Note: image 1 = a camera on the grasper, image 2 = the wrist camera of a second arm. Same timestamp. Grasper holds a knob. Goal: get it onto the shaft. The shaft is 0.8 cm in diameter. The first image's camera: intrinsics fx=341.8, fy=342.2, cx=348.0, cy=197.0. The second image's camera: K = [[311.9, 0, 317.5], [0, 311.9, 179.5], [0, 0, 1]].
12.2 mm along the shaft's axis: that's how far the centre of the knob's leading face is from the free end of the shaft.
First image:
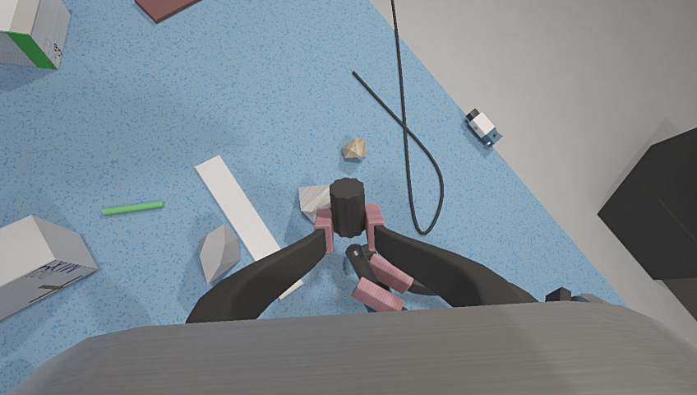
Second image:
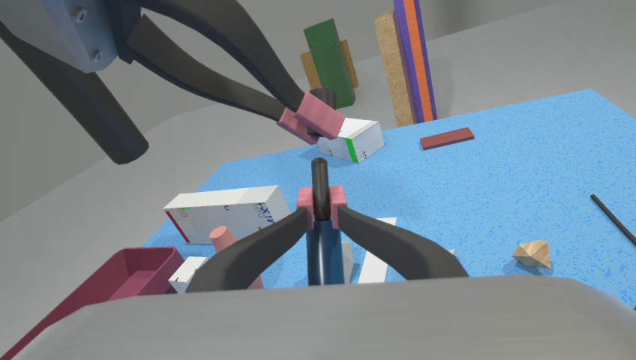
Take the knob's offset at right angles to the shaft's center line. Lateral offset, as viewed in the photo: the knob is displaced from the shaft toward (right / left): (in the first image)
Right
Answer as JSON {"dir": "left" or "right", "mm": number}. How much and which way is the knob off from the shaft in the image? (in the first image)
{"dir": "right", "mm": 3.0}
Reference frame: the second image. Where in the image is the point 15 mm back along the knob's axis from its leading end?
(322,104)
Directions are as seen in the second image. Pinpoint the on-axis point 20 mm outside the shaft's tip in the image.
(316,123)
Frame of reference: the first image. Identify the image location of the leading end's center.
(349,226)
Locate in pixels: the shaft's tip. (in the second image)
(319,159)
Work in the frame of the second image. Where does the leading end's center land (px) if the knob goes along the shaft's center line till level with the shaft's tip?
(322,157)
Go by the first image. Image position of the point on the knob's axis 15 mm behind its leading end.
(347,199)
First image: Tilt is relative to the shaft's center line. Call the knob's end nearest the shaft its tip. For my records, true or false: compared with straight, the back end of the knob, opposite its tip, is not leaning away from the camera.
True
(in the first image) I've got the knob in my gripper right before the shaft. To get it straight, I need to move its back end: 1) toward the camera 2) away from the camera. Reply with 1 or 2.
2
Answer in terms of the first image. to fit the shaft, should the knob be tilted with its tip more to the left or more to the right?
right
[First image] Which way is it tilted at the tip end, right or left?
left
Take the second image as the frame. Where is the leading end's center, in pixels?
(320,134)
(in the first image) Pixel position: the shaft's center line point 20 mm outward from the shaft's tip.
(335,215)
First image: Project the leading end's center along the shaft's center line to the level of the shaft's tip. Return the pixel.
(358,246)
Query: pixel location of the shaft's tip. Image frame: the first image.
(352,248)
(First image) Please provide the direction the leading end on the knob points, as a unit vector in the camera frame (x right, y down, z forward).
[0.05, 0.78, 0.62]
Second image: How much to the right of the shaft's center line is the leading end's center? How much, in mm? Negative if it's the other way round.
+1.6
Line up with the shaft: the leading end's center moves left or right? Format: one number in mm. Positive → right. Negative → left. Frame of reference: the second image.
-1.6
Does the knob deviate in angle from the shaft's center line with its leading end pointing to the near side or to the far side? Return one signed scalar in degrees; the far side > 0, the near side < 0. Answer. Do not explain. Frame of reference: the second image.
+16
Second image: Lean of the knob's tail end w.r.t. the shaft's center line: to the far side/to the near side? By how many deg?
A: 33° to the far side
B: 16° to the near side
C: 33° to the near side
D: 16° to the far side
B
